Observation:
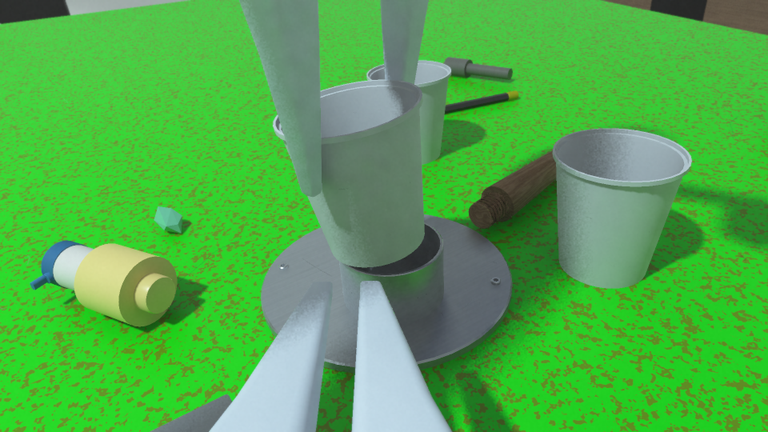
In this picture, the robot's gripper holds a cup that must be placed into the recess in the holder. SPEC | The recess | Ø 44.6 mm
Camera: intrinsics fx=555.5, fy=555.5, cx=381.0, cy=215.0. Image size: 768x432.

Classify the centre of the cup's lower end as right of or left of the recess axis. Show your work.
Lower end at [377, 238], recess at [390, 243]
Gap along the axis ≈ 7.1 mm
Pushed straight in, it lands at [378, 252]
Its miss has a component of 12.0 px left
Scale that way ≈ 2.26 px/mm
Offset = 12.0 / 2.26 = 5.3 mm
So: left
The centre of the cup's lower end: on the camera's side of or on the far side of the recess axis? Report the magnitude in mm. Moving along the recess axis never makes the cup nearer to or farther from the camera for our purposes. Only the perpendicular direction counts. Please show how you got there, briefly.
Lower end at [377, 238], recess at [390, 243]
Gap along the axis ≈ 7.1 mm
Pushed straight in, it lands at [378, 252]
Its miss has a component of 7.5 px towards the camera
Scale that way ≈ 1.27 px/mm
Offset = 7.5 / 1.27 = 5.9 mm
So: 5.9 mm to the camera's side
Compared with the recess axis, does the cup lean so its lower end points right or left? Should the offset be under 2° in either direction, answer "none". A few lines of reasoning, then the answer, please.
Lower end at [377, 238]
50 mm back along its center line: [352, 131]
If it were straight, that would be at [368, 129]
The difference has a component of 15.5 px left
At about 2.6 px/mm, that's 15.5 / 2.6 = 6.0 mm
Its top leans asin(6.0 / 50) = 7° that way, so its lower end points right
So: right
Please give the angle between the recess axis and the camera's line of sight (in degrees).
56
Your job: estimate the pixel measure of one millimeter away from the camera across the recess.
1.2
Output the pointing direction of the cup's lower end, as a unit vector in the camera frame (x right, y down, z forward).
[0.19, 0.84, 0.50]
